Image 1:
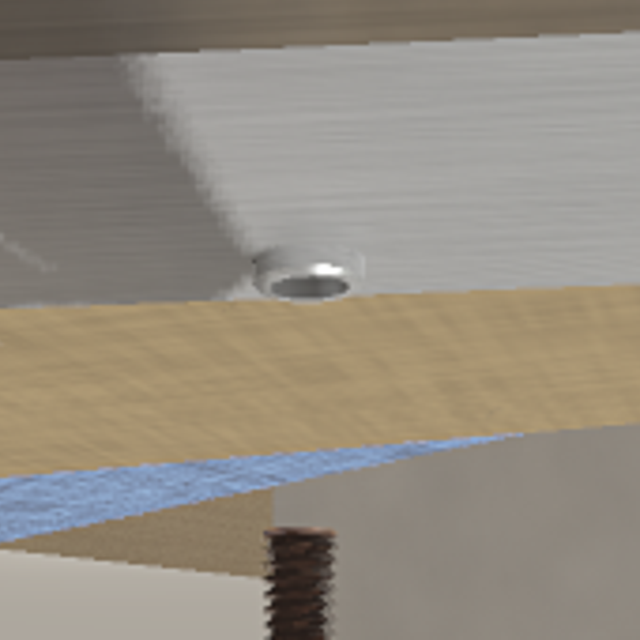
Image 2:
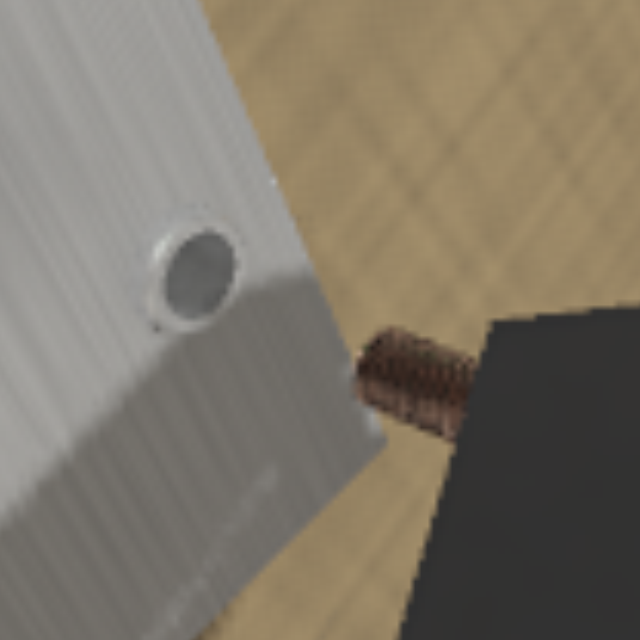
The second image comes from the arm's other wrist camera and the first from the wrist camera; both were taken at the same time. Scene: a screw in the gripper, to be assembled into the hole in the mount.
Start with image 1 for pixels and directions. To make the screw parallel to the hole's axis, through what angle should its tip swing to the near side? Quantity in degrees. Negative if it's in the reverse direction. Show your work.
If it were straight, the screw would be seen about 82° from end-on
It's seen about 85° from end-on
Its rear end leans 85 - 82 = 3° to the far side, so its tip points to the near side
Answer: -3
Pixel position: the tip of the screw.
(300,530)
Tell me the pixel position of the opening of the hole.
(309,287)
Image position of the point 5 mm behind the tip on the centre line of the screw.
(298,607)
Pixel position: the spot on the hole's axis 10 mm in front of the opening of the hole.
(310,416)
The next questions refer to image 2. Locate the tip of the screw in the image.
(379,366)
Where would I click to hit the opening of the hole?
(200,276)
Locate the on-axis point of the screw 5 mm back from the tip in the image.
(434,389)
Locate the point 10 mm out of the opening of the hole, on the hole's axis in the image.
(295,319)
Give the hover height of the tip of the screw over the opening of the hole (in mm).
18.1
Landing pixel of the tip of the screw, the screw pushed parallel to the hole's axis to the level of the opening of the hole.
(203,285)
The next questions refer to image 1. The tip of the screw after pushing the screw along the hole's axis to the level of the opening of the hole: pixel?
(298,287)
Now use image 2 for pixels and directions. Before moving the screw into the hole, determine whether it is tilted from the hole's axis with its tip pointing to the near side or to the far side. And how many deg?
3° to the near side
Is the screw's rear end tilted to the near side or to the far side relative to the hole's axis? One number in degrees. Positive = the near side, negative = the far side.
-3
